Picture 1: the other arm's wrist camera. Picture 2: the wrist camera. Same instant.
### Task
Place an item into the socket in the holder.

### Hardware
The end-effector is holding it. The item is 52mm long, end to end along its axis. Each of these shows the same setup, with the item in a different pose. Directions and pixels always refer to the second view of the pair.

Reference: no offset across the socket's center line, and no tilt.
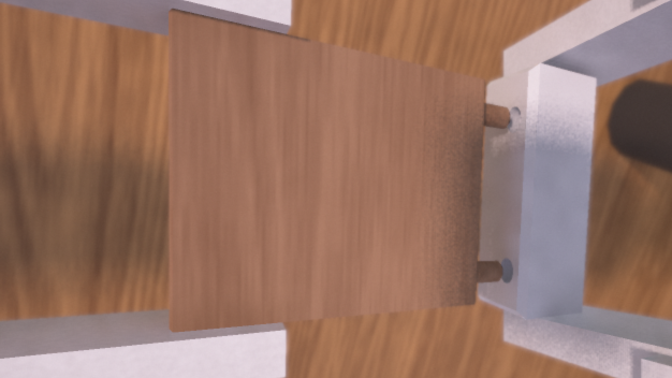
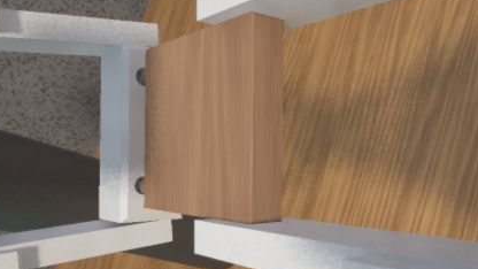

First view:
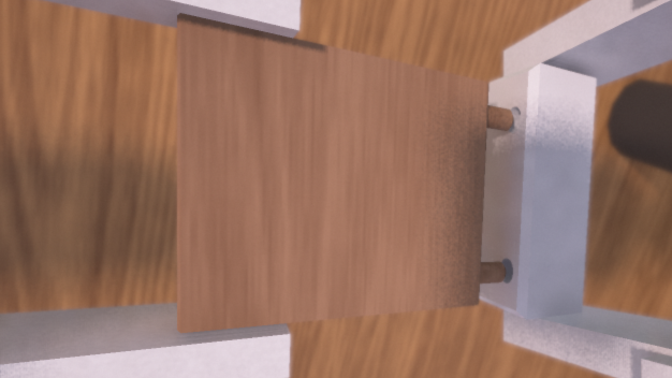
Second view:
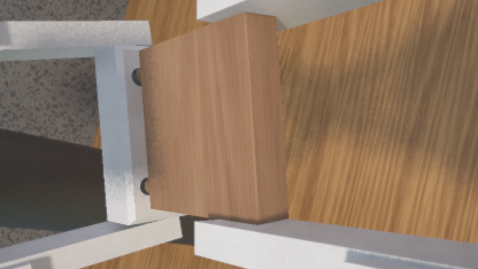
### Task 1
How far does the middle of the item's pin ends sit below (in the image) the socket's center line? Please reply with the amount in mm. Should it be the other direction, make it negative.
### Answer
-0.2

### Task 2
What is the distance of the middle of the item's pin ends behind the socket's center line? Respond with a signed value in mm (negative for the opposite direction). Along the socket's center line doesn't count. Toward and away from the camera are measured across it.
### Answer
0.2

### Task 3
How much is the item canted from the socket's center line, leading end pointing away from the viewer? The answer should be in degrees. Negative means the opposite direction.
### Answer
0.0

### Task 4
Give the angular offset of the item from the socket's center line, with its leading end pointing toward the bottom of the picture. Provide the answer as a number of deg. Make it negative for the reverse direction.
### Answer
0.0
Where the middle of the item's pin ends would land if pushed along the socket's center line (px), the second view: (145, 131)

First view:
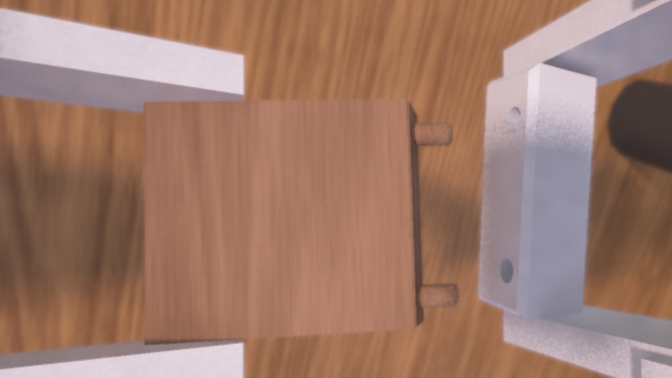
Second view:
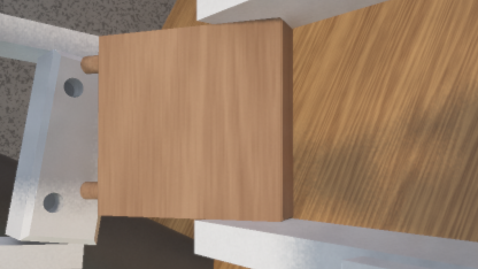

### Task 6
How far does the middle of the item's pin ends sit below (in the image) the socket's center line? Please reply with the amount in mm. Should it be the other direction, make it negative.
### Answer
-3.7

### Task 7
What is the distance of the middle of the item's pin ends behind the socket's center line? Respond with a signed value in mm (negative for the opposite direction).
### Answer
1.5

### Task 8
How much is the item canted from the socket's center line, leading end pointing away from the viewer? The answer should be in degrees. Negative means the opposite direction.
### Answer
-30.4

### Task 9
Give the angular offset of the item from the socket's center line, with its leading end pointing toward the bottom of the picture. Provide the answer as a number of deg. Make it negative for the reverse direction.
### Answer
-3.7
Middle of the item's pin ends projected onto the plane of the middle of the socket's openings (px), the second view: (67, 130)

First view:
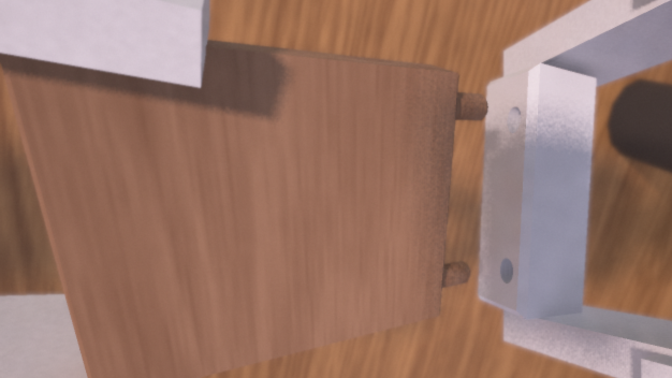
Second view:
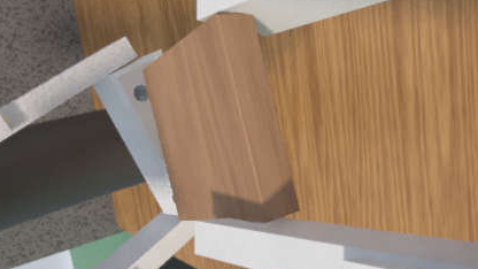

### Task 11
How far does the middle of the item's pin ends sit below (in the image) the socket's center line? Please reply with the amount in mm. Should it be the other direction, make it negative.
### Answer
2.4

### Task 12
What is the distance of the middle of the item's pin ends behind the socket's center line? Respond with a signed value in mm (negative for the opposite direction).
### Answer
-6.2

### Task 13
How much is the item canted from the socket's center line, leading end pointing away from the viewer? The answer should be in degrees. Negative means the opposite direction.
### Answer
6.5

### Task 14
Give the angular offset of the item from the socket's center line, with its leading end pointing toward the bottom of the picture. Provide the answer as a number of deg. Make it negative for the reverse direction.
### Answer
5.0
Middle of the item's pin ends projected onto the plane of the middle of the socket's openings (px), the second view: (148, 147)
